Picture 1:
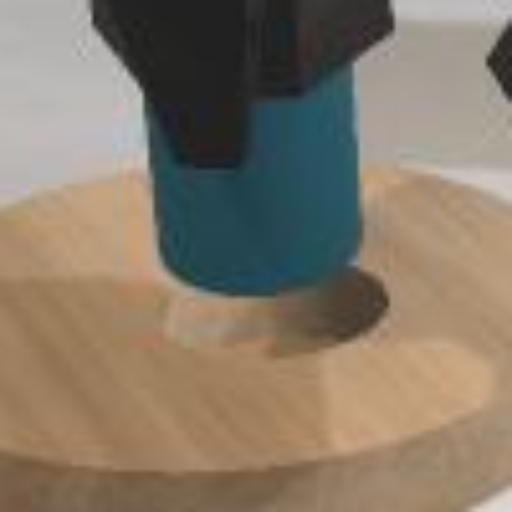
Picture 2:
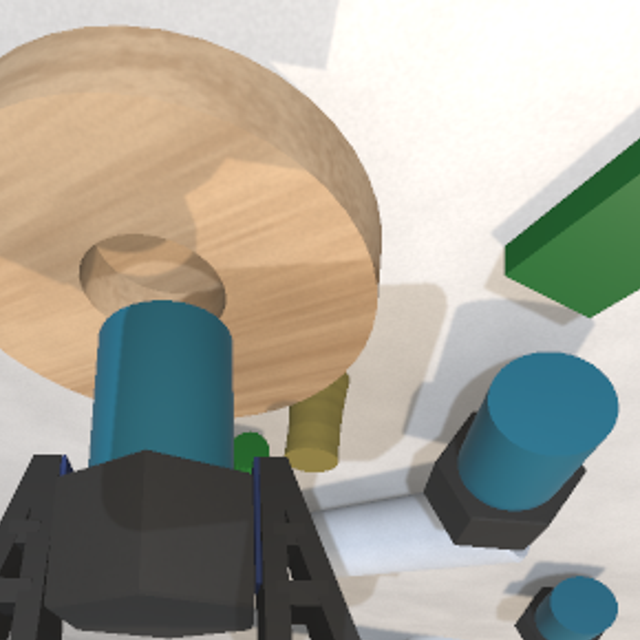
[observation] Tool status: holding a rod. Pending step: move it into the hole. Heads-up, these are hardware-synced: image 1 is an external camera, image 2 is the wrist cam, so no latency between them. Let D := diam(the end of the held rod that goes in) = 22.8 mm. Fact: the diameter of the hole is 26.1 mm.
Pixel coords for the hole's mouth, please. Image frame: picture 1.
(274, 306)
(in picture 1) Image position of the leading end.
(260, 240)
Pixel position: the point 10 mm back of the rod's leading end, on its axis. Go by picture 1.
(254, 166)
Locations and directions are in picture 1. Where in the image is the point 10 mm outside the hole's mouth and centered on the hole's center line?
(269, 228)
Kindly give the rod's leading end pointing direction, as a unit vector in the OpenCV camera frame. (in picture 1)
[-0.06, 0.85, 0.53]
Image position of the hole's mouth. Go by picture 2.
(152, 291)
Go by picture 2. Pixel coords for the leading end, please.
(165, 345)
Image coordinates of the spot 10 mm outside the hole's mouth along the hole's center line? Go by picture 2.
(142, 339)
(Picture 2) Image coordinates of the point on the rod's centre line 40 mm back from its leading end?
(157, 573)
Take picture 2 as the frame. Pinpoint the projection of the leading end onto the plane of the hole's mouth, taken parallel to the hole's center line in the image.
(176, 294)
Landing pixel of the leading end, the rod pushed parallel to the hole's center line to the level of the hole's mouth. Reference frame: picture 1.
(266, 323)
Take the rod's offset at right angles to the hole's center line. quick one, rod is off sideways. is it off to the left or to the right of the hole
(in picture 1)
to the left
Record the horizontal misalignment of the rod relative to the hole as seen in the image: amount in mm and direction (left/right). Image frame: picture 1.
1 mm left
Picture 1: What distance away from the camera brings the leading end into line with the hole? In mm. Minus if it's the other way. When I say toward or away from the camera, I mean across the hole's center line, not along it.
4
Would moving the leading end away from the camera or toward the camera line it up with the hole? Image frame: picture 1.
Away
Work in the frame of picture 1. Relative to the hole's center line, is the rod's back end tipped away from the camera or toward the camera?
Toward
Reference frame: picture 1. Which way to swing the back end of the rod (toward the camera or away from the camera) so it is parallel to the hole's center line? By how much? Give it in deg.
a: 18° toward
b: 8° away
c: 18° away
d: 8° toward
b
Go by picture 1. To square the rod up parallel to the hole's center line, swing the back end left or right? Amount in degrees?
Right, 1°
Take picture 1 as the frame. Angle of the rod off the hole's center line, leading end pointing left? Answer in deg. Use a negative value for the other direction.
-1
